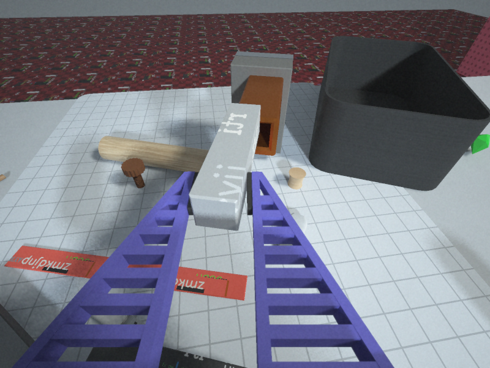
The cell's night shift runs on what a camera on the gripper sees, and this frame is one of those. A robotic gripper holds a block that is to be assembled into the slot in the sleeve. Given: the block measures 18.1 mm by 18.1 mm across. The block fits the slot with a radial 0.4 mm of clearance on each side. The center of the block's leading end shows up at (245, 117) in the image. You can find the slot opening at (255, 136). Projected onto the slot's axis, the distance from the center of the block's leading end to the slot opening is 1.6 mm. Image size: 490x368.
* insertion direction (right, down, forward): [0.15, -0.69, 0.70]
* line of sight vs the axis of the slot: 34 degrees
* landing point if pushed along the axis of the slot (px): (246, 116)
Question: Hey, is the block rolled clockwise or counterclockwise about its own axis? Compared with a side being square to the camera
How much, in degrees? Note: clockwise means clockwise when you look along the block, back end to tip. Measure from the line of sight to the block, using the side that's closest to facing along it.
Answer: 16 degrees counterclockwise
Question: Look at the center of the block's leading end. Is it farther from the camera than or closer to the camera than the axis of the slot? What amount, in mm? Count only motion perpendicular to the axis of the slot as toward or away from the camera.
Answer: 13.1 mm closer
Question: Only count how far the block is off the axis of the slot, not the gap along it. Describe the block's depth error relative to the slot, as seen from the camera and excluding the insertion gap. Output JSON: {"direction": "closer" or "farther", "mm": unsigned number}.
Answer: {"direction": "closer", "mm": 13.1}
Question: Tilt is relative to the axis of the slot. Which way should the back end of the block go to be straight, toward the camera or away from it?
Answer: Away from the camera, by 2°.
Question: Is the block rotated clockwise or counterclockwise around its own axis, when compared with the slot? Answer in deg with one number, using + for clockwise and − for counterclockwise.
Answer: -1
